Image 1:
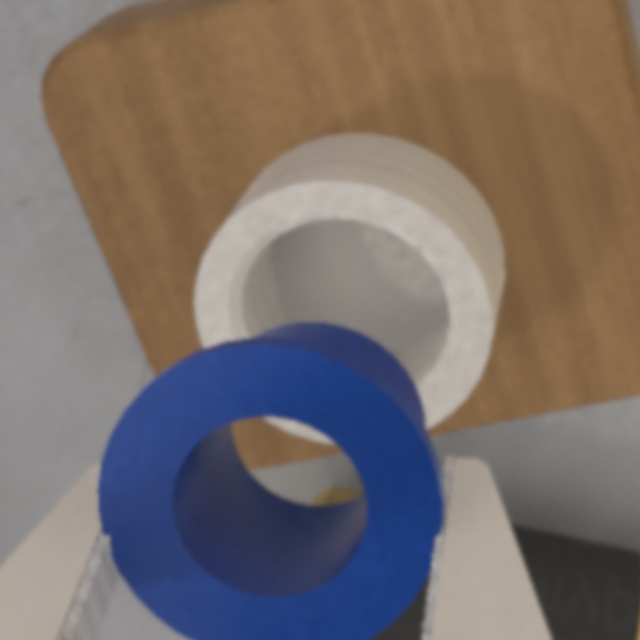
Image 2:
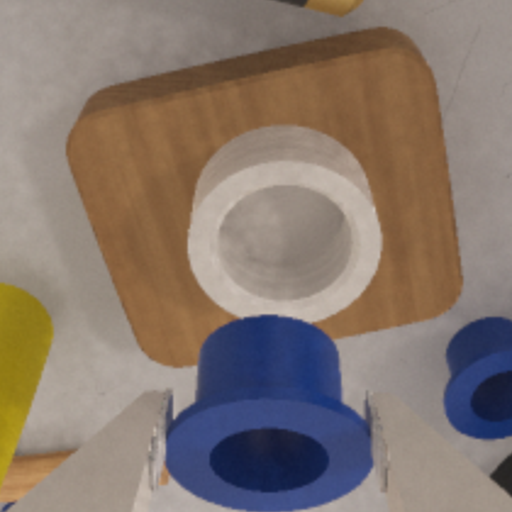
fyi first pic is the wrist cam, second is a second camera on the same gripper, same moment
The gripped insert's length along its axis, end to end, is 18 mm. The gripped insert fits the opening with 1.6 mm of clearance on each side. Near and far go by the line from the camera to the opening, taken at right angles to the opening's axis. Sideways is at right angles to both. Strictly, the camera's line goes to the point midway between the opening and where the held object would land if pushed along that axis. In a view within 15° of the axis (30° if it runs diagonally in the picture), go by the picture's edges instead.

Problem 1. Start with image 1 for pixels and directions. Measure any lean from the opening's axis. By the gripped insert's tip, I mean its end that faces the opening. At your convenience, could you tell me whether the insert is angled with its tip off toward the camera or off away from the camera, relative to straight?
Away
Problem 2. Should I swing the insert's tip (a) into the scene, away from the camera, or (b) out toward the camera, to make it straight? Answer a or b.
b
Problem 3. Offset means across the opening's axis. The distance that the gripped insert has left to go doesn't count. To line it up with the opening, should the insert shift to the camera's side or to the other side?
the other side
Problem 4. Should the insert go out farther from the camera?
Yes
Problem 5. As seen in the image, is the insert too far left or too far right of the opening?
Too far right
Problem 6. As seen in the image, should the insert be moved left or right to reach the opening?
Left
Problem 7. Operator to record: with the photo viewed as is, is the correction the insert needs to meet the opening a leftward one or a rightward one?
Leftward
